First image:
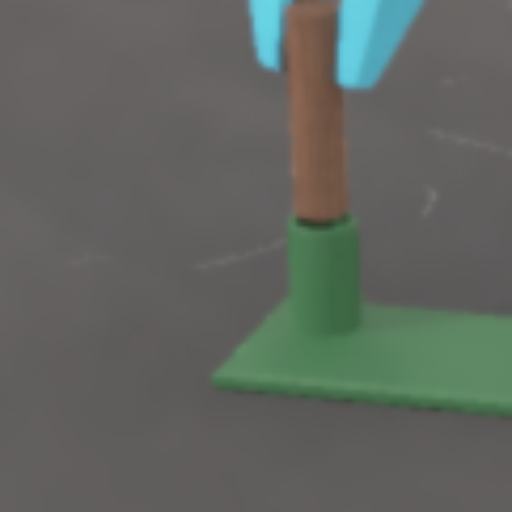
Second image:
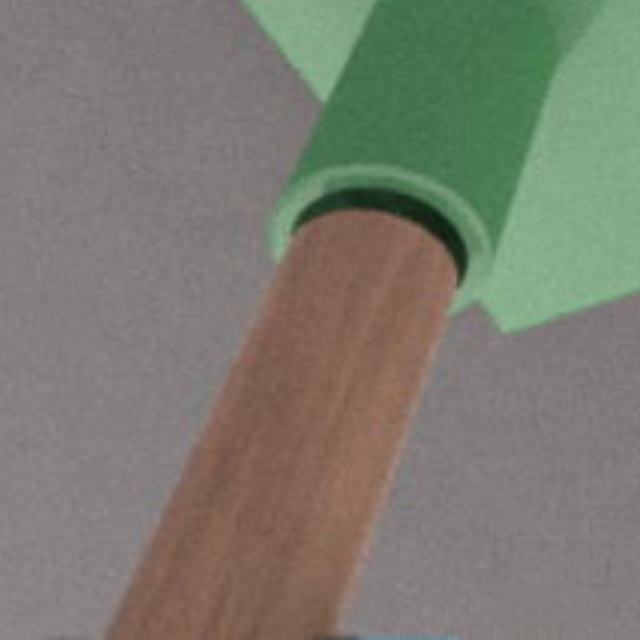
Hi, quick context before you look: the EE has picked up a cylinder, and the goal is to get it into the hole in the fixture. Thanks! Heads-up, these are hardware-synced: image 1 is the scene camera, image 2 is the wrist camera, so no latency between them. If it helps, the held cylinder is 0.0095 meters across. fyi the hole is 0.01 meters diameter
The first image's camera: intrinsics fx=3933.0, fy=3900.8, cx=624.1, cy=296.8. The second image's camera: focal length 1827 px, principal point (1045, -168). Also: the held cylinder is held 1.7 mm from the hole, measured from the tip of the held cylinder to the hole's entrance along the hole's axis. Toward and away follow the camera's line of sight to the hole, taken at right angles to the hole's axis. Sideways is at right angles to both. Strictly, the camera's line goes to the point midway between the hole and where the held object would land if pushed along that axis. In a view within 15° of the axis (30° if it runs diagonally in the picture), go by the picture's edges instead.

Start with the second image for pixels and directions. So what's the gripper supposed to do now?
It's lined up and straight, so push it straight in.
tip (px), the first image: (322, 210)
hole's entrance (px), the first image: (322, 219)
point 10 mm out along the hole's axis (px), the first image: (320, 165)
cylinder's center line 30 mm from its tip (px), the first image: (314, 48)
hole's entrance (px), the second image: (379, 252)
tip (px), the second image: (371, 273)
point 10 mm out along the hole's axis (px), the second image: (325, 387)
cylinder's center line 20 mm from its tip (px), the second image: (246, 579)
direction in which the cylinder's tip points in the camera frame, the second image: [-0.03, -0.51, 0.86]
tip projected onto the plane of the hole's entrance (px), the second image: (379, 252)
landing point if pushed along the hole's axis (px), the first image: (322, 219)
